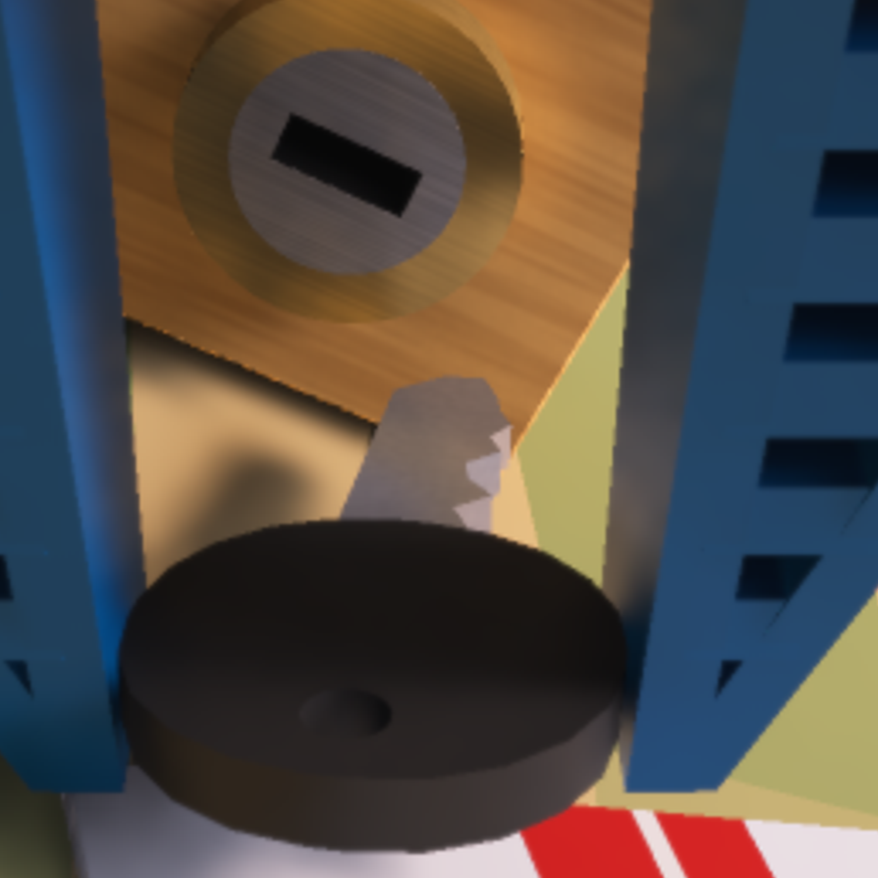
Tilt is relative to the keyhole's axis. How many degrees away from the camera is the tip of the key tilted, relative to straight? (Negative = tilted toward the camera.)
7°
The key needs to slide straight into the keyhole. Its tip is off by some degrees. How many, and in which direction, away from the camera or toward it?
7 degrees, away from the camera.
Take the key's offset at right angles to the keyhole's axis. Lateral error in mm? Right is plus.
8.3 mm
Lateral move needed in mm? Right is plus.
-8.3 mm
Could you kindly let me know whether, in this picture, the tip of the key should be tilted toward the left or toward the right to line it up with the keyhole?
The tip should be tilted toward the left.
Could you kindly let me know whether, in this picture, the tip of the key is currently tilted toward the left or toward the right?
The tip is tilted toward the right.
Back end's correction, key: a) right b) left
a
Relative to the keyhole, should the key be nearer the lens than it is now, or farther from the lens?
Nearer
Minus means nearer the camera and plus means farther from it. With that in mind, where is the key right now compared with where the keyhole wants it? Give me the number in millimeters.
+14.4 mm
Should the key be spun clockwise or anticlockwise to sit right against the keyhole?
clockwise
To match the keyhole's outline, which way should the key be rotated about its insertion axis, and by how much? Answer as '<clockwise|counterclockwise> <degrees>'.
clockwise 25
